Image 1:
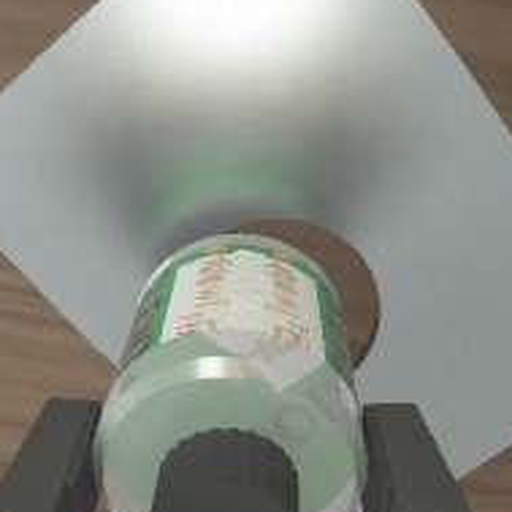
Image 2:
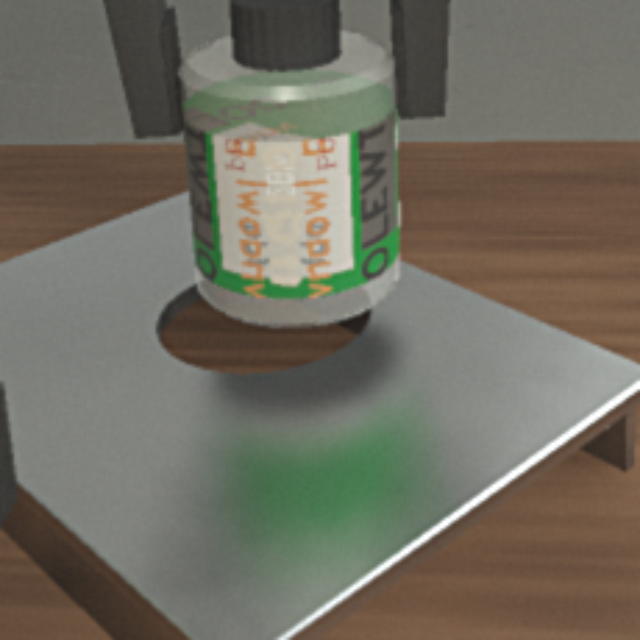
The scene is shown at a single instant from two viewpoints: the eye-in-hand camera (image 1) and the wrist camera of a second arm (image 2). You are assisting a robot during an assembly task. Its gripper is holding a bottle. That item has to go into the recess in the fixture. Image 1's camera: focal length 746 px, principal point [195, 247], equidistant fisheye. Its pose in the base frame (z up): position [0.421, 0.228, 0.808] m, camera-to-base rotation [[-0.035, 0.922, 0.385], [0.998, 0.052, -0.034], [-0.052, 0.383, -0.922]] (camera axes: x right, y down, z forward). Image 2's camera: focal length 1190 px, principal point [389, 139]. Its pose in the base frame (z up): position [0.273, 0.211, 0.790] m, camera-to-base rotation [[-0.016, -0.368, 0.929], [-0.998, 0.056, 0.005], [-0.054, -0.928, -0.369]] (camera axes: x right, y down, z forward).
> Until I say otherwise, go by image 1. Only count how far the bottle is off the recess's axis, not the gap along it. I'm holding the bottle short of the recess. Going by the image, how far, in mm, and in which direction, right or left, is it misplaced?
8 mm, left
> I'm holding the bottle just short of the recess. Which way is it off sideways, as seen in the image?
Left.
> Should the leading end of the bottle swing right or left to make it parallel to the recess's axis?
Left
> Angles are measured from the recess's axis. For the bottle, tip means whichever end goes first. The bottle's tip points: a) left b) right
b
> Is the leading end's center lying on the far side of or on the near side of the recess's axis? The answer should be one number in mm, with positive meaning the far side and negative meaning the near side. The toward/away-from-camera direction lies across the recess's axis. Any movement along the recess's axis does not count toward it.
-4
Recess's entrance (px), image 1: [276, 318]
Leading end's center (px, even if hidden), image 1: [239, 325]
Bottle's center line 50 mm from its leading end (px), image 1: [228, 485]
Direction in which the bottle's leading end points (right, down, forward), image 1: [0.09, -0.39, 0.92]
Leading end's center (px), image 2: [299, 280]
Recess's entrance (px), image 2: [264, 314]
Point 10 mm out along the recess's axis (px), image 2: [260, 273]
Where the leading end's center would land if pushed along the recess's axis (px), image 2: [302, 318]
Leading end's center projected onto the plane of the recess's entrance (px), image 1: [239, 305]
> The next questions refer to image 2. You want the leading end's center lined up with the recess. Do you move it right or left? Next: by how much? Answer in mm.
Left, 8 mm
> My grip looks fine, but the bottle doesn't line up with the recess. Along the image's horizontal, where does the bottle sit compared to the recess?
To the right of it.
